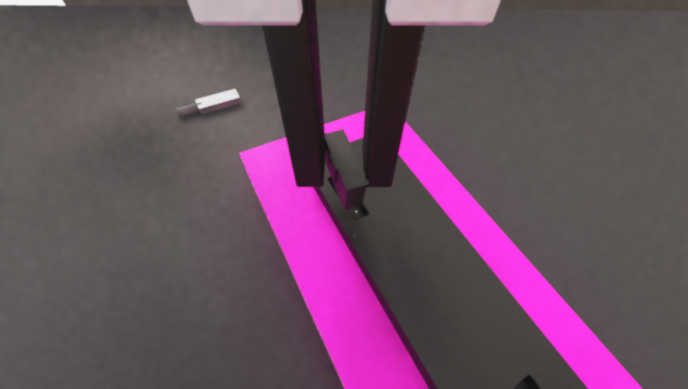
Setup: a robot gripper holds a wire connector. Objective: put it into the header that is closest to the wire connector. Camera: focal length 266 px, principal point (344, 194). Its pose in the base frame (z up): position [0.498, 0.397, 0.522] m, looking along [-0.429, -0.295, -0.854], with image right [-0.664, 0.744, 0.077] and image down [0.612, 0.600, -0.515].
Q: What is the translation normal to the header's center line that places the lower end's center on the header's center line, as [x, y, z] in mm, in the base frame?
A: [-3.3, 1.4, 0.0]
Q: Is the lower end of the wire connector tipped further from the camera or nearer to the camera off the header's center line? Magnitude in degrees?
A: Further, 1°
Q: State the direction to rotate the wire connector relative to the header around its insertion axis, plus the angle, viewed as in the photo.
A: counterclockwise, 9°
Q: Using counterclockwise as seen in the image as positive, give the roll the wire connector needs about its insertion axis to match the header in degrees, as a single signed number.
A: 9
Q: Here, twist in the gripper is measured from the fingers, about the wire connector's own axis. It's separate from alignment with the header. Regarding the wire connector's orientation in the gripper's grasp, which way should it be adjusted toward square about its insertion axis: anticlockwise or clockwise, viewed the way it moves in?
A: Clockwise
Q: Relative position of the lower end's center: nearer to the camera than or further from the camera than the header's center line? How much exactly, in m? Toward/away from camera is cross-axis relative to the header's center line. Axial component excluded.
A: Nearer, 0.0019 m
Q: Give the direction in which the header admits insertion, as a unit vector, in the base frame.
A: [0.00, 0.00, -1.00]
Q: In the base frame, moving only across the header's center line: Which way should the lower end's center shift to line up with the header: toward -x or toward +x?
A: -x
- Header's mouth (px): (347, 195)
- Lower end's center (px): (343, 182)
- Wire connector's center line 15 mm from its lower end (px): (344, 162)
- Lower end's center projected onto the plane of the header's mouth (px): (341, 198)
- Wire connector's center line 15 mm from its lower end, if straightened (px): (346, 161)
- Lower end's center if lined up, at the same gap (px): (350, 179)
